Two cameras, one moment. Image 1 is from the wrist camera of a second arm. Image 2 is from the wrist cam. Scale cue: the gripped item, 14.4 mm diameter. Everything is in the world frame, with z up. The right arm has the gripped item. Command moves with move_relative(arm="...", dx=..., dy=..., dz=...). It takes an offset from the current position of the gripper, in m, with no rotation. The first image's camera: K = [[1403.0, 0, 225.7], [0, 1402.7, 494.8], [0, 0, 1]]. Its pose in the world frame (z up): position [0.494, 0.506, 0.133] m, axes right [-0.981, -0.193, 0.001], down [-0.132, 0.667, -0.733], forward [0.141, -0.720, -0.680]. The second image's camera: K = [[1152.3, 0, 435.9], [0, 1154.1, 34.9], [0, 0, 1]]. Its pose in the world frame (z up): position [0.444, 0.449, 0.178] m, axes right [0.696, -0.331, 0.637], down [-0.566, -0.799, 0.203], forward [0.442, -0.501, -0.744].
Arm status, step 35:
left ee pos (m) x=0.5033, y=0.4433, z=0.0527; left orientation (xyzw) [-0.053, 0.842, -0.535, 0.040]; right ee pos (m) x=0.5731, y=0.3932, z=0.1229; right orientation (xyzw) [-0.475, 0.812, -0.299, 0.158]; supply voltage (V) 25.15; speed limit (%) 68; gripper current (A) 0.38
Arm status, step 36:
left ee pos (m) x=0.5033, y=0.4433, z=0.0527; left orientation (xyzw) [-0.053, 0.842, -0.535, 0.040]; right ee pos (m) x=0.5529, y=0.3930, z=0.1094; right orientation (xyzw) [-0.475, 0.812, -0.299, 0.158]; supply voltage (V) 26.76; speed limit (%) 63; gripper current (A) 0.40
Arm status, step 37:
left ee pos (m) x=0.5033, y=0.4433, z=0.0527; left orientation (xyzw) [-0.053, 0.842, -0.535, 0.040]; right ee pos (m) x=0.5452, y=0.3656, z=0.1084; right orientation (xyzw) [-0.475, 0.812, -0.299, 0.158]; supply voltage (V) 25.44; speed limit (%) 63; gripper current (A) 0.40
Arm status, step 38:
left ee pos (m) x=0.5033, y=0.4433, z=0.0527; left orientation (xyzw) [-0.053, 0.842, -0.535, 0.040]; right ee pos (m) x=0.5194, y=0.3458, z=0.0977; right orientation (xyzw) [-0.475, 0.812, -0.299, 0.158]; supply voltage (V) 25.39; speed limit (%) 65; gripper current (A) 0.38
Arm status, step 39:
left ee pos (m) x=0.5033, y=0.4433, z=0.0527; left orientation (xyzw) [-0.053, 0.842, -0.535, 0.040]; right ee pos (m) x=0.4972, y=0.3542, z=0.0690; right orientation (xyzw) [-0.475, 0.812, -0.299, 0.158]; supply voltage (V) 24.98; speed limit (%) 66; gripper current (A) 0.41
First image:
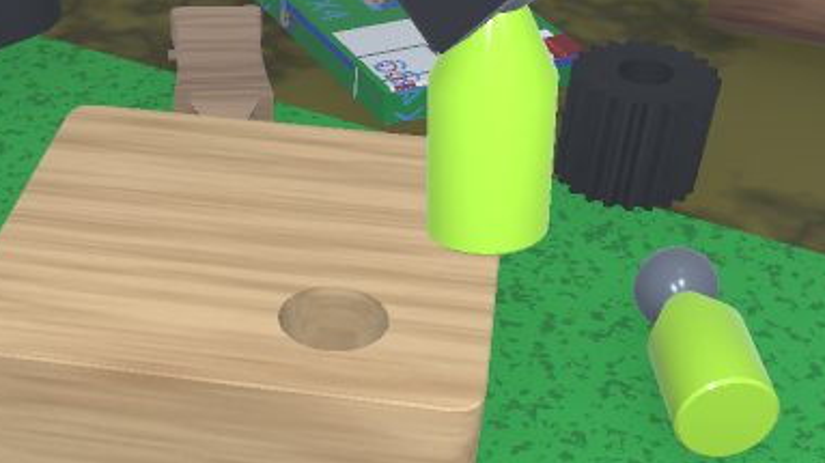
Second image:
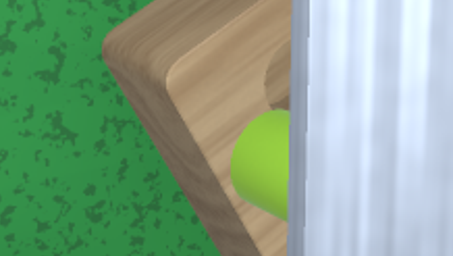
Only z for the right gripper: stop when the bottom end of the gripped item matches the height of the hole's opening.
move_relative(arm="right", dx=0.0000, dy=0.0000, dz=-0.0185)
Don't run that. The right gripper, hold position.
move_relative(arm="right", dx=0.0000, dy=0.0000, dz=0.0000)
